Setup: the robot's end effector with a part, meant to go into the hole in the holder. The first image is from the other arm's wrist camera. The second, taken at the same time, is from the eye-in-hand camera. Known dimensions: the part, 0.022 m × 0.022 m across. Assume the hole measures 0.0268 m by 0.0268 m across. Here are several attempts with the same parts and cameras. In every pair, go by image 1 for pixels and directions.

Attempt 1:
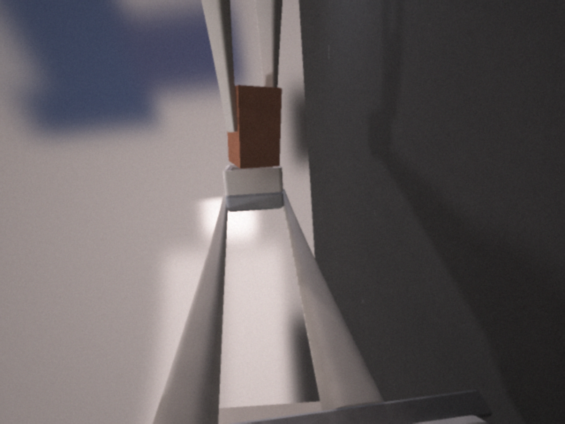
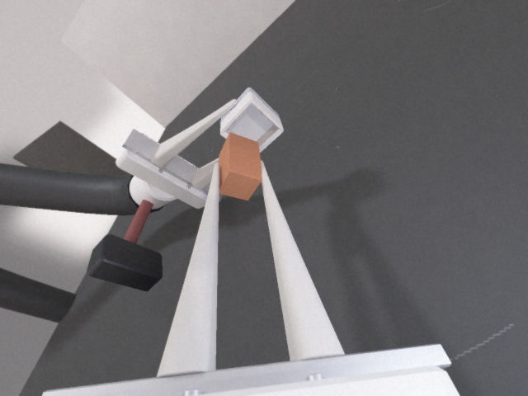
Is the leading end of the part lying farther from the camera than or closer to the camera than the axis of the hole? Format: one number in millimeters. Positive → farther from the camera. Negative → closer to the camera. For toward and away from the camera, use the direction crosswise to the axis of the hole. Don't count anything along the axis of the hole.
-15.4

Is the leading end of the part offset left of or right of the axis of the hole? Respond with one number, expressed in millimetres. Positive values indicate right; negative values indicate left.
+0.6

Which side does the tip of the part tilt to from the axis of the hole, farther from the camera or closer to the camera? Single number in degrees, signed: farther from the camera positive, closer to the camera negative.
+5.5
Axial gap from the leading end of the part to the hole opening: 2.9 mm

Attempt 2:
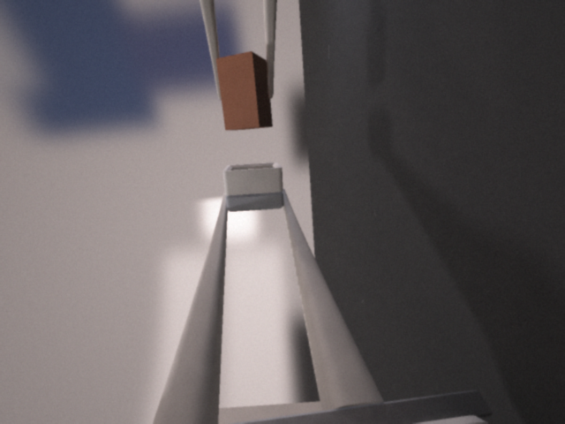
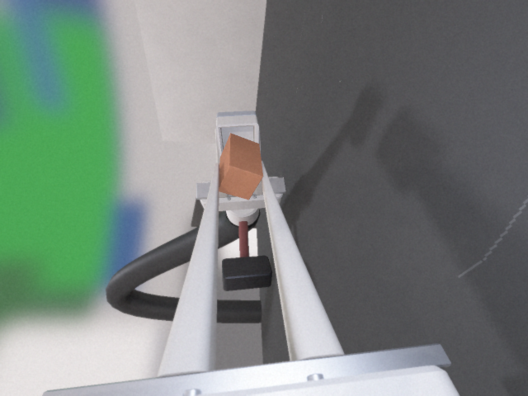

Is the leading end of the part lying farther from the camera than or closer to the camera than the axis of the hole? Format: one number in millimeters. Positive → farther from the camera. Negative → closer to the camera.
+7.0

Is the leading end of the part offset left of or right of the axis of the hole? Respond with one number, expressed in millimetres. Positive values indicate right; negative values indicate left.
+0.1

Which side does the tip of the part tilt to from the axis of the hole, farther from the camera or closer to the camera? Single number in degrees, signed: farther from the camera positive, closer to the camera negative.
+0.5
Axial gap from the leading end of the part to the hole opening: 22.3 mm

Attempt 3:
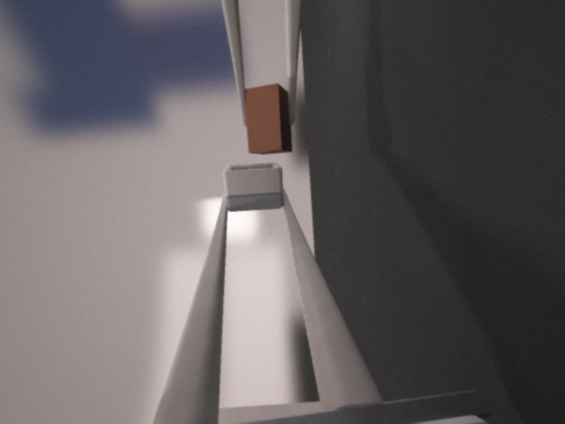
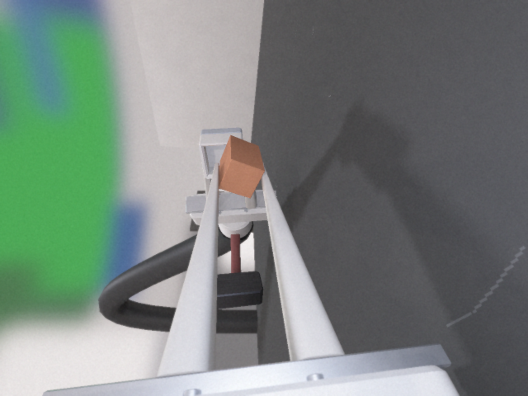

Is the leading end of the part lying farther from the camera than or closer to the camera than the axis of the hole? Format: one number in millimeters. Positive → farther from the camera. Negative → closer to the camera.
+11.4

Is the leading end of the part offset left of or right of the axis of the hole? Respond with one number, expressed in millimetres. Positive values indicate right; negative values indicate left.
+12.4

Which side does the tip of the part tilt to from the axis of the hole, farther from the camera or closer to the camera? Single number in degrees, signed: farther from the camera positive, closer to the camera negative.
-7.1
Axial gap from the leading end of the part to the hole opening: 6.9 mm
